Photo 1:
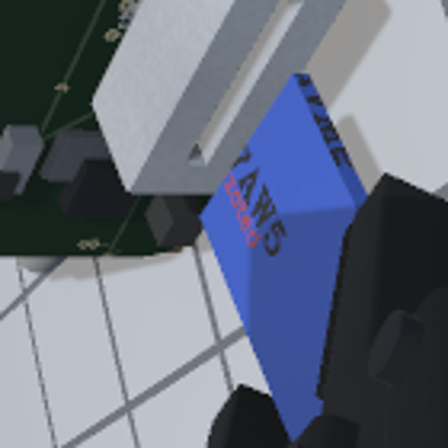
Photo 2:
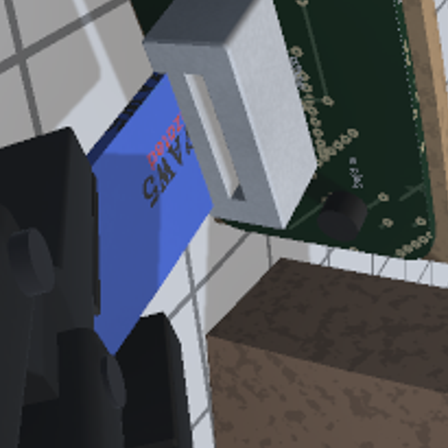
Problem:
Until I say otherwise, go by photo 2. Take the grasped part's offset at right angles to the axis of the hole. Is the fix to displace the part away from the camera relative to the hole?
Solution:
Yes
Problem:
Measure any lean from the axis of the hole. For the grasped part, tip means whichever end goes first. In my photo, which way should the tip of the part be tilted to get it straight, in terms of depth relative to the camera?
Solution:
Toward the camera
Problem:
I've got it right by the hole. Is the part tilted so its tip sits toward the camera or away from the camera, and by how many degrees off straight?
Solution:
Tip away from the camera, 2.9°
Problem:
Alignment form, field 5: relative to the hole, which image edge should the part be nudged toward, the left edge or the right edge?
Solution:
Right edge
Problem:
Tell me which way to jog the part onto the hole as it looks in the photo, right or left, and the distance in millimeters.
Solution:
Right, 3.7 millimeters
